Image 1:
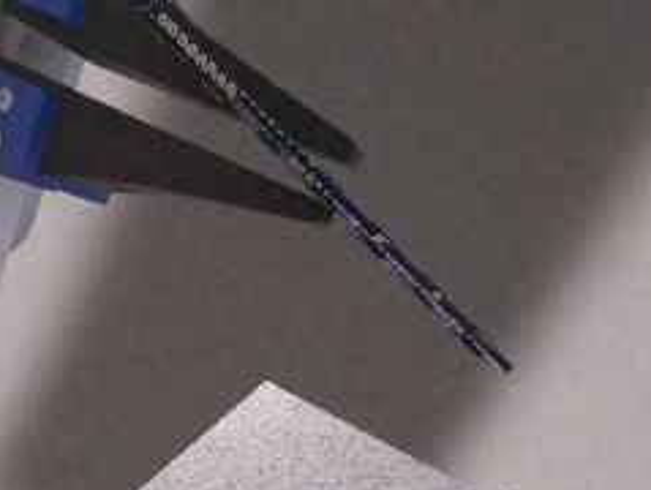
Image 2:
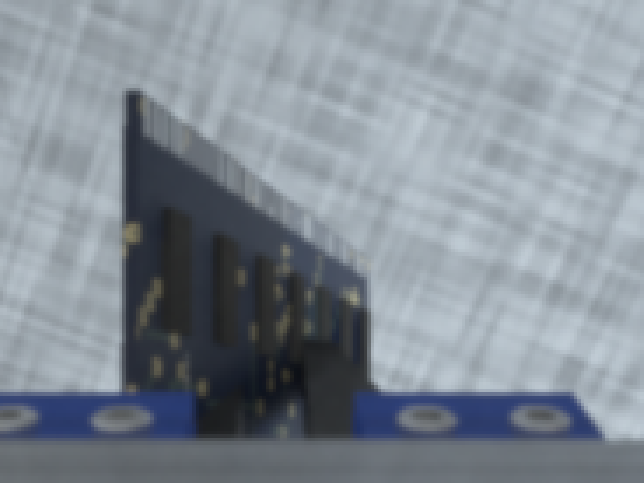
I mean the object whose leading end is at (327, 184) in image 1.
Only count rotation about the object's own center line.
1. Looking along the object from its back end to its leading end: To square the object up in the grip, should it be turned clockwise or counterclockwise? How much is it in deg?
Clockwise, 17.5°
